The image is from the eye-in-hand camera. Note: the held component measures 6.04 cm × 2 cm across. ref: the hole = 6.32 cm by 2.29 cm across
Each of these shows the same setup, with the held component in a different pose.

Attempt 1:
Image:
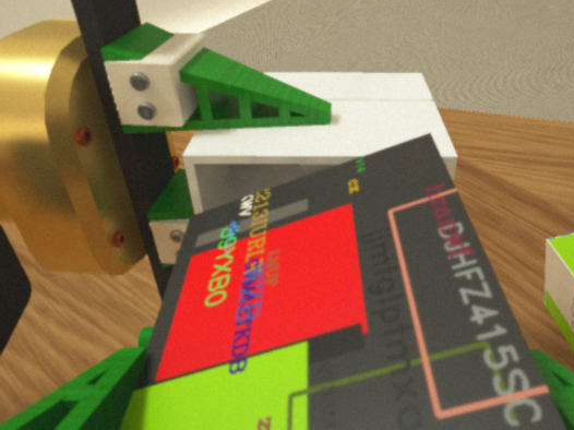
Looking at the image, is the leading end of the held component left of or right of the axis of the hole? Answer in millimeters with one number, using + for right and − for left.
0.1
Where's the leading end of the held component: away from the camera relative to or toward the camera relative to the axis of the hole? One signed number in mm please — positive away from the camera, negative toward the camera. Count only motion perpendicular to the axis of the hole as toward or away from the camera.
-3.9
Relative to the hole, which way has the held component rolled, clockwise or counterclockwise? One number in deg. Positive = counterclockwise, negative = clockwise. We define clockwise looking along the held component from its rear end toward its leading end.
21
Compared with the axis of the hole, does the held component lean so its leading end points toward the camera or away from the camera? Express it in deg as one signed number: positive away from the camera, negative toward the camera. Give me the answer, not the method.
-2
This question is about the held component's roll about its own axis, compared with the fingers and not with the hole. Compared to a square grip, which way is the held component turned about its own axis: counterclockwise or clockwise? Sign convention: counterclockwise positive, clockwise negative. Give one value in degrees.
21
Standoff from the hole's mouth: 6.2 mm

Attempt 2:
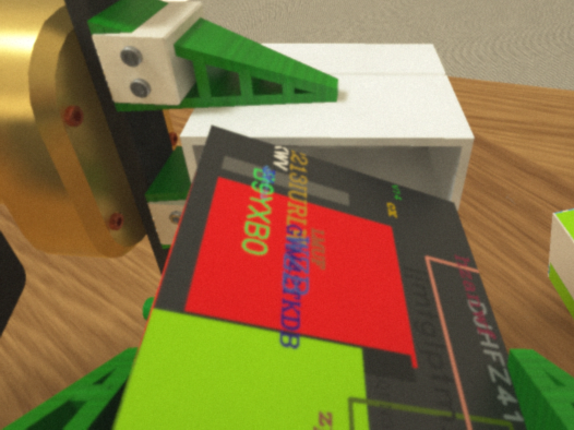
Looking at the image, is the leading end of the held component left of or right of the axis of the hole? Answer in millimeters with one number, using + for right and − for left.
-0.4
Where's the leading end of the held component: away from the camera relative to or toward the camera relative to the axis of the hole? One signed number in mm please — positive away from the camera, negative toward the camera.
-0.2
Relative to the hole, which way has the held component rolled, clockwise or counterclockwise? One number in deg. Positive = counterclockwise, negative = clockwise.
-24
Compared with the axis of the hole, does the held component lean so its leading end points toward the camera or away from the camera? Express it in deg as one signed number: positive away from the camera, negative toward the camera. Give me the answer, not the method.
-2
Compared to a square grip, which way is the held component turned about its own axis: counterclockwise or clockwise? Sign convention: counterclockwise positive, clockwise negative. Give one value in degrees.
-24
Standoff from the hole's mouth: 3.9 mm

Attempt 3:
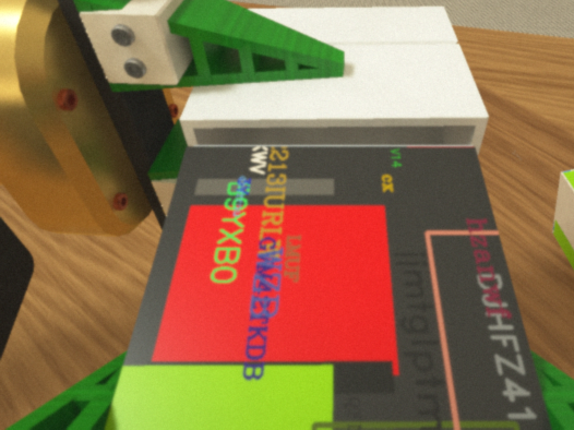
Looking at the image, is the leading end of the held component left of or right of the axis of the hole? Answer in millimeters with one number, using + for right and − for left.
-0.8
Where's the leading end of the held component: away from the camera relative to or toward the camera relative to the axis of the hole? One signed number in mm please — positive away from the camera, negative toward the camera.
-2.5
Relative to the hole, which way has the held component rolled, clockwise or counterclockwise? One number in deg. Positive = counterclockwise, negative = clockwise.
-1
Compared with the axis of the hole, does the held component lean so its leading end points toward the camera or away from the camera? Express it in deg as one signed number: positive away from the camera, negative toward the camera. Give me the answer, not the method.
-7
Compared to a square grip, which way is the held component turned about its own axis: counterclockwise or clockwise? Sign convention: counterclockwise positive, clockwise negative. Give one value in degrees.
0
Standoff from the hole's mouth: 5.2 mm

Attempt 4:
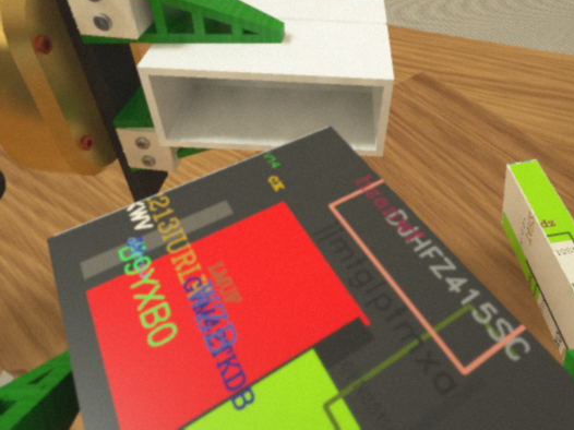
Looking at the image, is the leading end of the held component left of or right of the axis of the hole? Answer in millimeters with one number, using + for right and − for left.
-7.3
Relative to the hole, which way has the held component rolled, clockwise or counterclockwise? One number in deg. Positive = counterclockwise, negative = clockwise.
2
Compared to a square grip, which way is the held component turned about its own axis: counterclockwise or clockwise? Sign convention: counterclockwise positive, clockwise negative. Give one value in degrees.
-1
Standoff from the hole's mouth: 34.6 mm

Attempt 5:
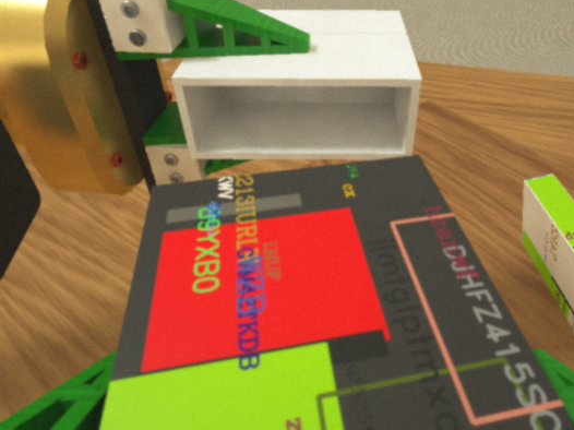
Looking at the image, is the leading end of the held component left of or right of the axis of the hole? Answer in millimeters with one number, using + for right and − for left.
1.3
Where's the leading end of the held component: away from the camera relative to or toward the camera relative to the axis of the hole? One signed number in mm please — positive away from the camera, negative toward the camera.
3.7
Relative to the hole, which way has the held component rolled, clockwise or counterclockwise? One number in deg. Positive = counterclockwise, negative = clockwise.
0
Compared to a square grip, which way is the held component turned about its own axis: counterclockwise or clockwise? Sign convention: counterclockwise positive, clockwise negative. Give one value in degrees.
0
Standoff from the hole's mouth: 29.0 mm

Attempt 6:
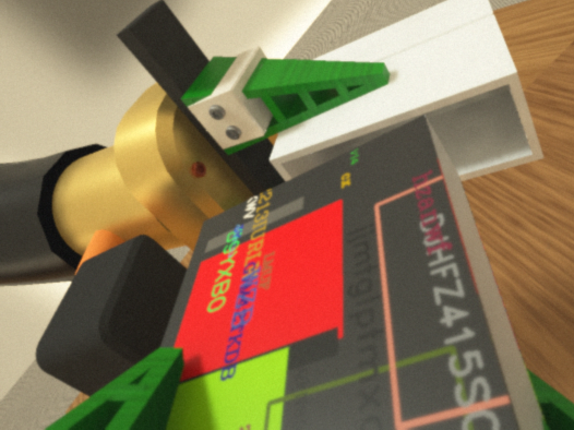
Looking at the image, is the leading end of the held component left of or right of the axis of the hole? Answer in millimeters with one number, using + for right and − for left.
-17.8
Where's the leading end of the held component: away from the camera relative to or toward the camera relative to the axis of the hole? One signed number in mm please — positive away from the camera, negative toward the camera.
-0.1
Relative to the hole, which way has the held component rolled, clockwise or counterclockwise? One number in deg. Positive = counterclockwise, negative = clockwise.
3
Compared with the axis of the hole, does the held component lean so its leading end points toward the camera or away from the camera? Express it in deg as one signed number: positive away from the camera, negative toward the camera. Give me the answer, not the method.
4
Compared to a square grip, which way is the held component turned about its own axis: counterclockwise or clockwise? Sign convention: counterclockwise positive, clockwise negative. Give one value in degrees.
31
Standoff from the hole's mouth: 16.7 mm

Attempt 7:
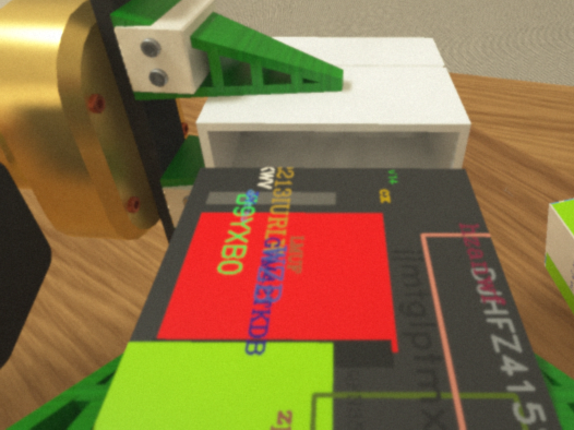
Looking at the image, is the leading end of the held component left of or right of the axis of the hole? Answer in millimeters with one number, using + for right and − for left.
0.0
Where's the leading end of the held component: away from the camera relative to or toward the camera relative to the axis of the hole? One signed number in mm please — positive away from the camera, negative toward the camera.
0.0
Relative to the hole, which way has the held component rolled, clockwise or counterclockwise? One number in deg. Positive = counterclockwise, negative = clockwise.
0
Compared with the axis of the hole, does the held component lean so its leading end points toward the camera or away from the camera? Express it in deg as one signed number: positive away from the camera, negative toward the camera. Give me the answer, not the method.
0
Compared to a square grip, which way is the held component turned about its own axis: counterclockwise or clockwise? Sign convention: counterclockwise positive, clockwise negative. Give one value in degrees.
0
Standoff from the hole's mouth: 11.8 mm

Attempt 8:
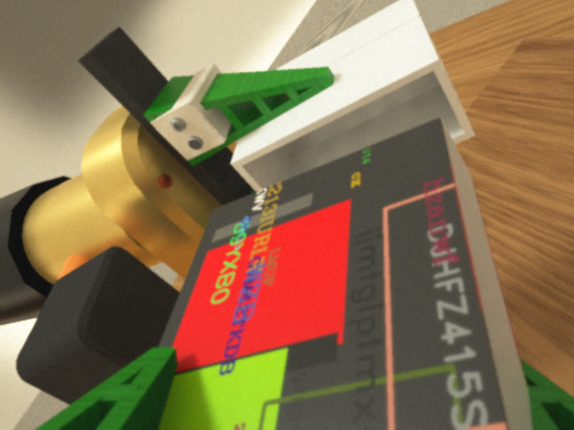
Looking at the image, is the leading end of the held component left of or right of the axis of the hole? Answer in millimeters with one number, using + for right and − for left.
-3.7
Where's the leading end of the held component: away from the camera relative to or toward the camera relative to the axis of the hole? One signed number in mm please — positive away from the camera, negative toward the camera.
-6.1
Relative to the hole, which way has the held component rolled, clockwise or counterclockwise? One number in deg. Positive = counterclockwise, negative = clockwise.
0
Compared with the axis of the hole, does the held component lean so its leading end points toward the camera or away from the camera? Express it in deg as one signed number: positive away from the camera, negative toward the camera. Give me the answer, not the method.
-2
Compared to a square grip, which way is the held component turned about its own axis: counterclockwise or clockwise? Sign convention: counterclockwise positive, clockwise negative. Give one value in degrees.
30
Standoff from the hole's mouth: 26.3 mm
